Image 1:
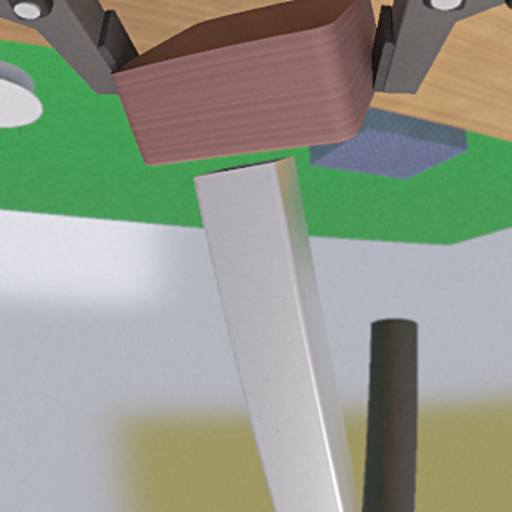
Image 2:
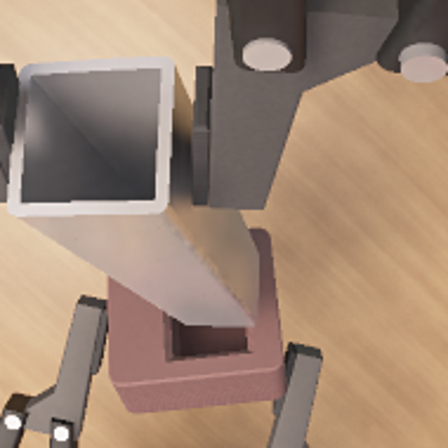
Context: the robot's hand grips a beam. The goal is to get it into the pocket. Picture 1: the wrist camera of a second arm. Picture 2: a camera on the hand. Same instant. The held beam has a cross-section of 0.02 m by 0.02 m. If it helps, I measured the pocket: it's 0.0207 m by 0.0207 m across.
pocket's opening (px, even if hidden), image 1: (249, 122)
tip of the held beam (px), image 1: (245, 165)
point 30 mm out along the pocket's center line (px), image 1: (283, 233)
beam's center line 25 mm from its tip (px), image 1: (265, 265)
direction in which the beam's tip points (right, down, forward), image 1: [-0.18, -0.98, -0.12]
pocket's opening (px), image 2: (207, 317)
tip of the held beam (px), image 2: (221, 288)
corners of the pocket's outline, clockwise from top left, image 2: (168, 289), (241, 280), (247, 346), (171, 355)
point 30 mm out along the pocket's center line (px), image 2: (193, 261)
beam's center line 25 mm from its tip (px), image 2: (208, 273)
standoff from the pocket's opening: 11.5 mm
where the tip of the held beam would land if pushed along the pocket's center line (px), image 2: (225, 308)
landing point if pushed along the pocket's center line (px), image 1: (231, 122)
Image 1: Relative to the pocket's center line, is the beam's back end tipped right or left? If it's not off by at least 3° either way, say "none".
left
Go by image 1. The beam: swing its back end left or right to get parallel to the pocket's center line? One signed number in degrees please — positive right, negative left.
+7
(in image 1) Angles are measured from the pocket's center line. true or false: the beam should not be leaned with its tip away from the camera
true
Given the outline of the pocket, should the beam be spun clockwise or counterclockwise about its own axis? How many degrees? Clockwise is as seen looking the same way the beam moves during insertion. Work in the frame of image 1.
8° counterclockwise
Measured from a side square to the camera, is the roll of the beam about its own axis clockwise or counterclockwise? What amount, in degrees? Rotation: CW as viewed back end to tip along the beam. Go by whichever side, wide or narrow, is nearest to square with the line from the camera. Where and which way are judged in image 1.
19° counterclockwise
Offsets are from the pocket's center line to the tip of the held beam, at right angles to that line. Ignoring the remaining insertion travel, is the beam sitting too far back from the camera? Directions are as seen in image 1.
Yes.
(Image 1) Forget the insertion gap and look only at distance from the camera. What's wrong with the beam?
Too far from the camera.
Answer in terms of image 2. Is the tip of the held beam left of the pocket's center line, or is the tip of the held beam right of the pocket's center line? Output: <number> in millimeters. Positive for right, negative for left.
+5.4
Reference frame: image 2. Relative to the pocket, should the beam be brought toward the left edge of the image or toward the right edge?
It should be brought toward the left edge.
